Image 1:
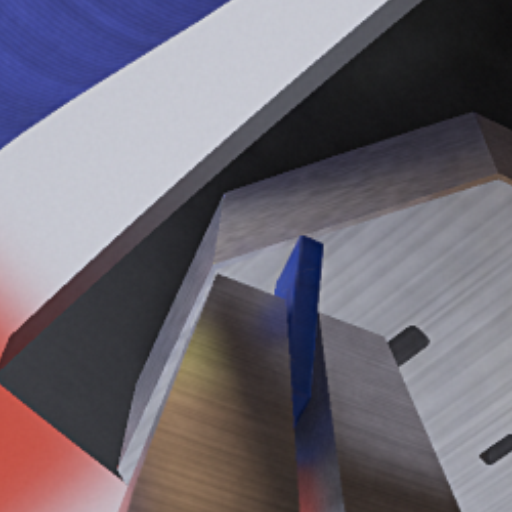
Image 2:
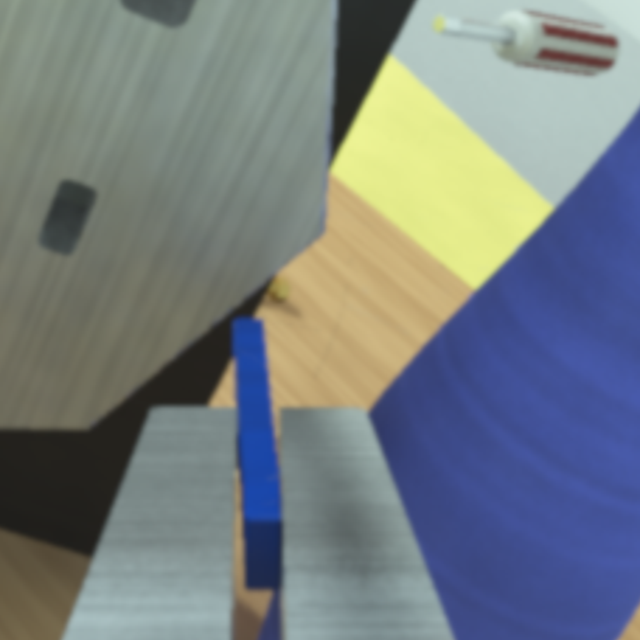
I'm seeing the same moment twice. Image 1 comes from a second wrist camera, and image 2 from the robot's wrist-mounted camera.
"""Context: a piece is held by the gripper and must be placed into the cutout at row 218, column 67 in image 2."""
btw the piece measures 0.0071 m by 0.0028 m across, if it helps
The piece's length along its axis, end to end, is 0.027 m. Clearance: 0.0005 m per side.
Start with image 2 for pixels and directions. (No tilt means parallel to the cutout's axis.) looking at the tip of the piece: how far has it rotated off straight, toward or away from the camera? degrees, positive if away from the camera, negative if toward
+3°
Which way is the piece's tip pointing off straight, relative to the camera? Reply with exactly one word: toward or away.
away
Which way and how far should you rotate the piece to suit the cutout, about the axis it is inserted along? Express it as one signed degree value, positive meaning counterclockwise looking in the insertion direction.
-23°
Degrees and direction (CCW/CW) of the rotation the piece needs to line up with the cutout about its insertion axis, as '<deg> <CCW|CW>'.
23 CW
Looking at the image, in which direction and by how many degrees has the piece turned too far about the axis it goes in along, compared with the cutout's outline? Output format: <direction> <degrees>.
counterclockwise 23
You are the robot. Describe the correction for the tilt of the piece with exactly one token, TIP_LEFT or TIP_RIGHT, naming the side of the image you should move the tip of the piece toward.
TIP_RIGHT
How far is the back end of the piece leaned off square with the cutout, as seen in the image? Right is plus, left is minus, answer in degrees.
2°
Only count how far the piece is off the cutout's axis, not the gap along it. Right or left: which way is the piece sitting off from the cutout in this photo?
right
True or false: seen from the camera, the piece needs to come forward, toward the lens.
True
